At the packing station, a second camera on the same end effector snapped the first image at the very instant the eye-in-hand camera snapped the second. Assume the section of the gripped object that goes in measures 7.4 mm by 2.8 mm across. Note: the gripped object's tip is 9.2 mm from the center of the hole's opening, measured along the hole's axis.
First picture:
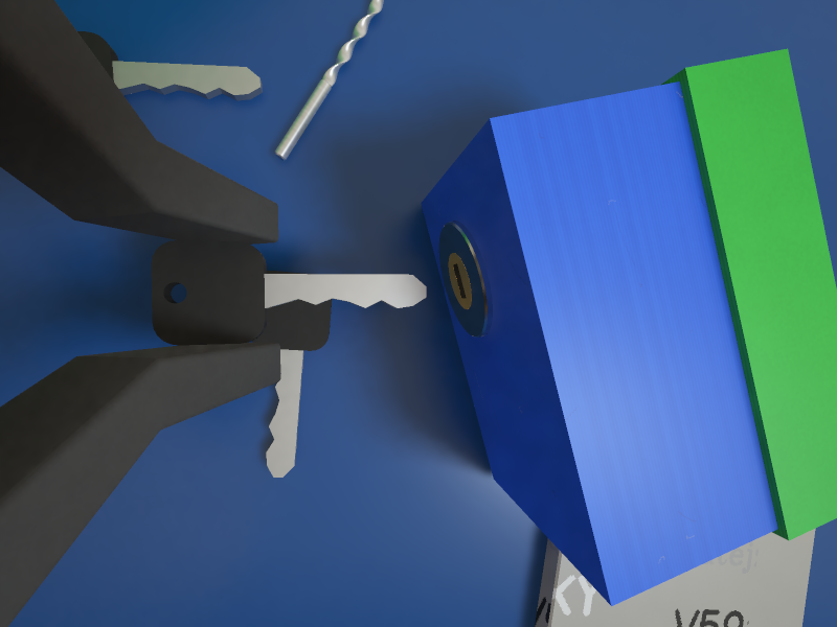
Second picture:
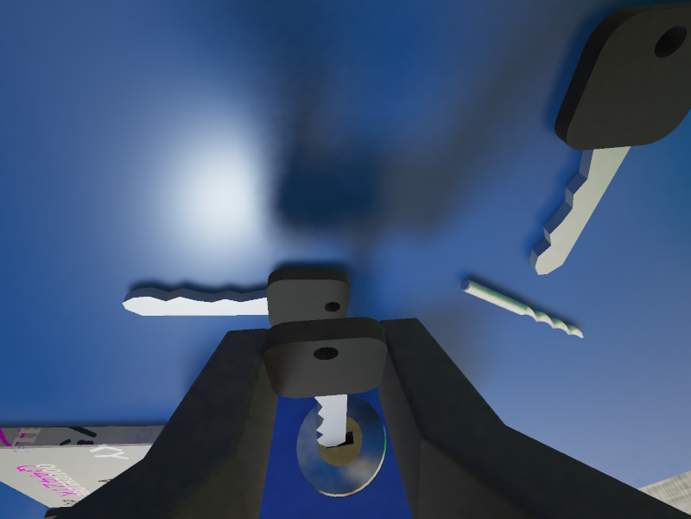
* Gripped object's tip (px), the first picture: (424, 292)
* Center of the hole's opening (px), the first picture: (459, 281)
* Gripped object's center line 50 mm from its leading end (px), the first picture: (172, 293)
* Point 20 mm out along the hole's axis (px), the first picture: (375, 304)
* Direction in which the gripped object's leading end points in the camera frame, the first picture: [0.98, -0.01, 0.21]
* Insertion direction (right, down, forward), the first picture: [0.95, -0.27, 0.18]
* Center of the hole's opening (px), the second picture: (339, 439)
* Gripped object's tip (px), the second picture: (330, 440)
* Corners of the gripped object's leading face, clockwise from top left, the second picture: (326, 435), (334, 434), (335, 446), (326, 446)
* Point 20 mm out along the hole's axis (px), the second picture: (319, 414)
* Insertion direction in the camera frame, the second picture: [0.25, 0.69, 0.68]
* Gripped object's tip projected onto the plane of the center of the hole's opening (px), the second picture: (339, 450)
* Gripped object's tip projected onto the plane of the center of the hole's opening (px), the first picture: (463, 281)

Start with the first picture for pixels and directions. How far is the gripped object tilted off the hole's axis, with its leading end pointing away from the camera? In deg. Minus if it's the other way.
1.4

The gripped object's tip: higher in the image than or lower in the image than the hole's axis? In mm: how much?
0 mm

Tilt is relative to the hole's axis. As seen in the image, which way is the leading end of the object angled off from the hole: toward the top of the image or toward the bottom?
bottom

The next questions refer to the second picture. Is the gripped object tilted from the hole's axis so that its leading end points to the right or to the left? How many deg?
Left, 14.6°

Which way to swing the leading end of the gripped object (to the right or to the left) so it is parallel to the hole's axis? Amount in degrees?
Right, 14.6°
